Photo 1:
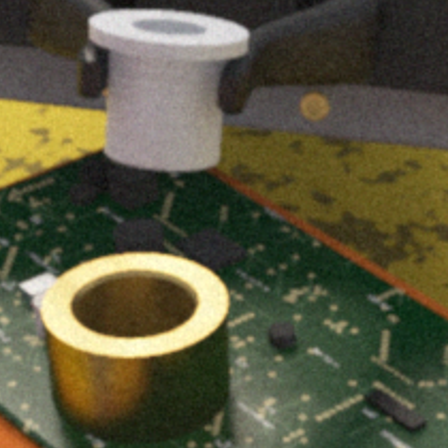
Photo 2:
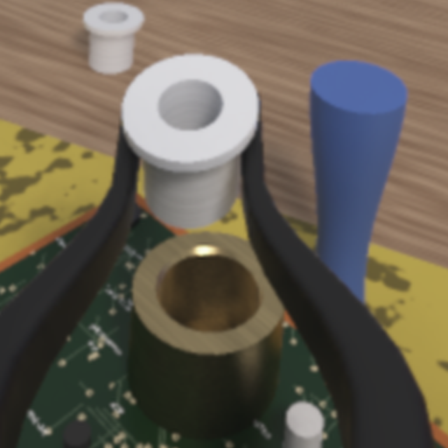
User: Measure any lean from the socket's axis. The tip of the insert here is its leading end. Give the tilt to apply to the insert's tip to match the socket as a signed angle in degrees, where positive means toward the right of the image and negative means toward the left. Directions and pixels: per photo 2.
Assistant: -4°
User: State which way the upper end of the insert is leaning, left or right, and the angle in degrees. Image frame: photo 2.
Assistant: Left, 4 degrees
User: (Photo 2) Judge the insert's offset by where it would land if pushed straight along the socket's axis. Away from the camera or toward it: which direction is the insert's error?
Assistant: Toward the camera.
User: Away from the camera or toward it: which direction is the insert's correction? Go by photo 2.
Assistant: Away from the camera.
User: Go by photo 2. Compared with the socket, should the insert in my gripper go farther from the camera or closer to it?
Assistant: It should go farther from the camera.
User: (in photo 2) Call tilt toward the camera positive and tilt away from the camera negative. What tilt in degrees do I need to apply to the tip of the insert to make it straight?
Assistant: +15°
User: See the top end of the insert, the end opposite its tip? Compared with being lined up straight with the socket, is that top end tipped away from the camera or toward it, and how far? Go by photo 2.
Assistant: Toward the camera, 15 degrees.
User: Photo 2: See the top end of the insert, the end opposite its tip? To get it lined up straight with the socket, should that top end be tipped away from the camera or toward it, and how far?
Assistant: Away from the camera, 15 degrees.
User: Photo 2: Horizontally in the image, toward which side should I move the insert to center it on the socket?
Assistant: The right.
